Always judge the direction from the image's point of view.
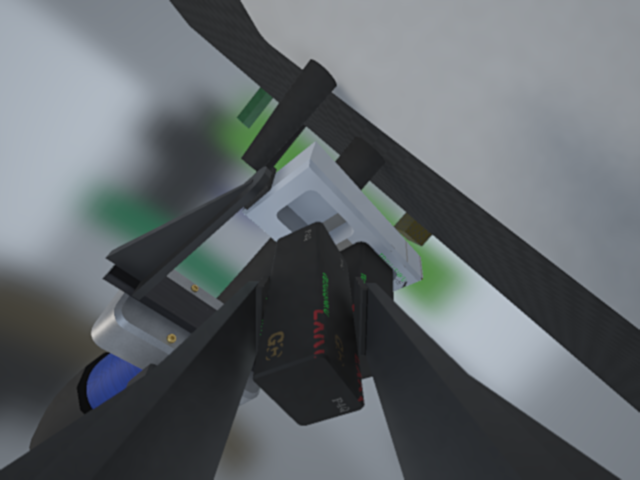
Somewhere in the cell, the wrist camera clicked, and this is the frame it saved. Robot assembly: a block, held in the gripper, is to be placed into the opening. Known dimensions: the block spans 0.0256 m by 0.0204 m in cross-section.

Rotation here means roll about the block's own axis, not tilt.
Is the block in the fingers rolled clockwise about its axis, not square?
no
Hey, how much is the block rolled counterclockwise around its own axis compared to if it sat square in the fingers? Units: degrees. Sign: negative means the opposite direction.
28.6
